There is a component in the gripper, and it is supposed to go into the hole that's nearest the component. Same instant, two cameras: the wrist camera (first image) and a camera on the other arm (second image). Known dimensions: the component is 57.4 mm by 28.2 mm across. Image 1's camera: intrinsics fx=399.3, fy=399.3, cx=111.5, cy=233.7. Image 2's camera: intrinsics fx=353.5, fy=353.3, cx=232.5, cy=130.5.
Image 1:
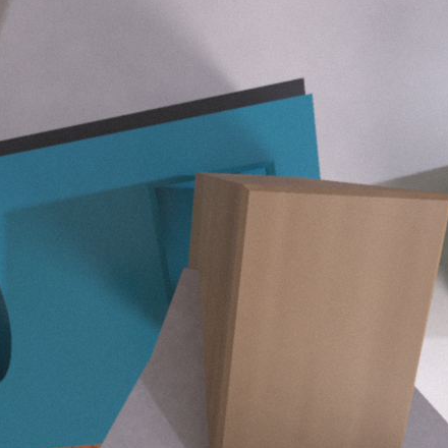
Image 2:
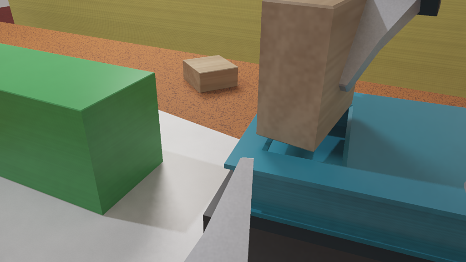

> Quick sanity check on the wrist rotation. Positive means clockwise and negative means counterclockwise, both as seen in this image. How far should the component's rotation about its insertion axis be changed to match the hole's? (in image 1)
-13.2°

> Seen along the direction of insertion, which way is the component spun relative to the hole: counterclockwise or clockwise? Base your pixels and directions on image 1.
It's spun clockwise.

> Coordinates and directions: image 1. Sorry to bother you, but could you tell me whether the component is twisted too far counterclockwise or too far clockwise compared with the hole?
Clockwise

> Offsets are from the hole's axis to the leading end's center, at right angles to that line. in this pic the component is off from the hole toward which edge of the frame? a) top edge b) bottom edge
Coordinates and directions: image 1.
a

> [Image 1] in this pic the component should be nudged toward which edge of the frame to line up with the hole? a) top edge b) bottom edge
b

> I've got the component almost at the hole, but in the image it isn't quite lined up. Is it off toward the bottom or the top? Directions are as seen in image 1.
top

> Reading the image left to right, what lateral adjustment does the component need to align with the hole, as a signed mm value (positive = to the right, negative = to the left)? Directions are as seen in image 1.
-2.2 mm

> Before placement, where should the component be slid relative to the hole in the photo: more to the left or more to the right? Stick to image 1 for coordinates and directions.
It should be slid more to the left.
